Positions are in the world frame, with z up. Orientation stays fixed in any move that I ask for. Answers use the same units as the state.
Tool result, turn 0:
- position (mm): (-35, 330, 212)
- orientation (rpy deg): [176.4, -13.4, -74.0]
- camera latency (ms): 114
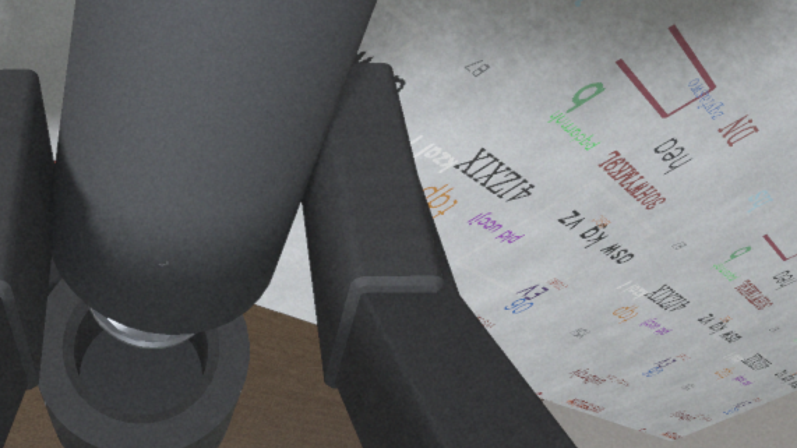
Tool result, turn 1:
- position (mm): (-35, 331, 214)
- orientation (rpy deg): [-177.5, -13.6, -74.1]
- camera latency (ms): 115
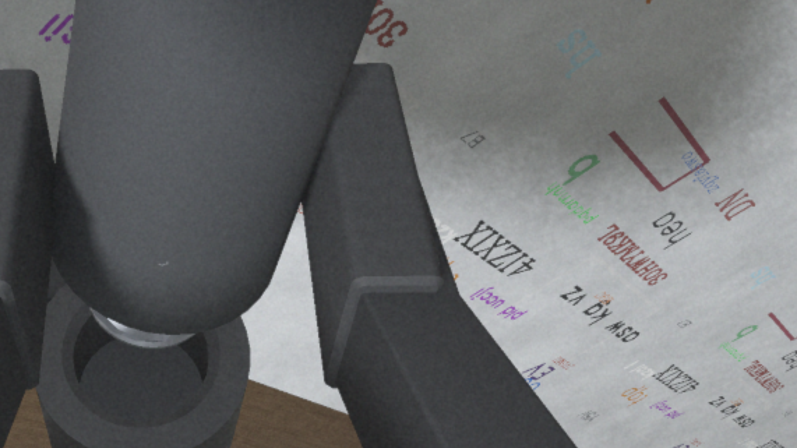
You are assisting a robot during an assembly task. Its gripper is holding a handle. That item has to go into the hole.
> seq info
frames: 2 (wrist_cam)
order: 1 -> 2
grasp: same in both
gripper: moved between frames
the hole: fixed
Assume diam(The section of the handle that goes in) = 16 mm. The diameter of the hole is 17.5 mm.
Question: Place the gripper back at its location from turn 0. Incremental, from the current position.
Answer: (0, -1, -2)
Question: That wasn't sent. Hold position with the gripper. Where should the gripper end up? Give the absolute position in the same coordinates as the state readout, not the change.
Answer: (-35, 331, 214)
